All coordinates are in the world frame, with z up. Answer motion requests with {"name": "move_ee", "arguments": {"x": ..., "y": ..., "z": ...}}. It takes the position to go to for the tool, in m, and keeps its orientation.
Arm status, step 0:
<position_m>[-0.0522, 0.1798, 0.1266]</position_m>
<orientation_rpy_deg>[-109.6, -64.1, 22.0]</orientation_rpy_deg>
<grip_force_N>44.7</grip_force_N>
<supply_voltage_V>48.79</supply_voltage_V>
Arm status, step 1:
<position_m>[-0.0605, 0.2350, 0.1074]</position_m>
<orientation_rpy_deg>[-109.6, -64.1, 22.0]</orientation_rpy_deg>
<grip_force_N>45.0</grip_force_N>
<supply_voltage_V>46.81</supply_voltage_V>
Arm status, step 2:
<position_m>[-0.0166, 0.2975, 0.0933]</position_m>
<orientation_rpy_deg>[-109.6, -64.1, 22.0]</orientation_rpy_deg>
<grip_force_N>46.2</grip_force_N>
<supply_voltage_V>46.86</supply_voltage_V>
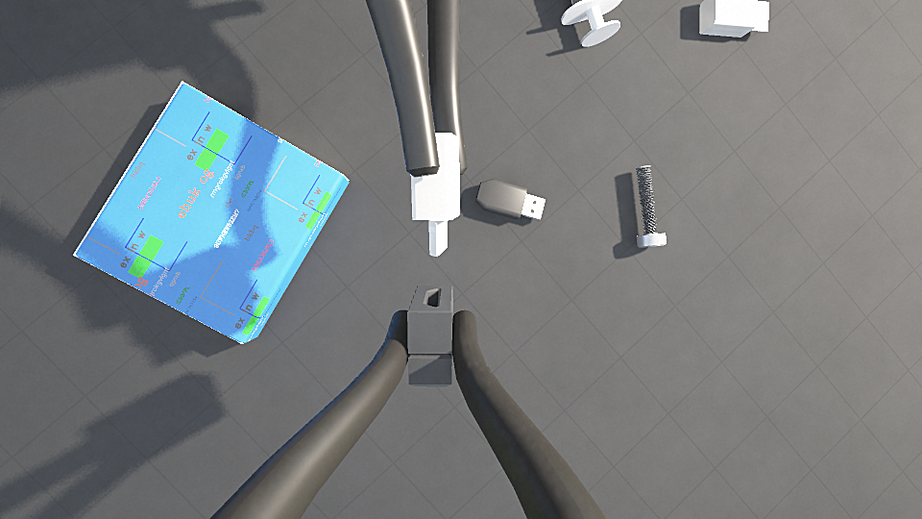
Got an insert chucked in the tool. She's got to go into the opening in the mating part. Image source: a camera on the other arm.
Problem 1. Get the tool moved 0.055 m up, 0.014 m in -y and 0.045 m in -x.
{"name": "move_ee", "arguments": {"x": -0.0616, "y": 0.2835, "z": 0.1483}}
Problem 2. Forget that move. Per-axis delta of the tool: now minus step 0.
[0.0356, 0.1177, -0.0333]
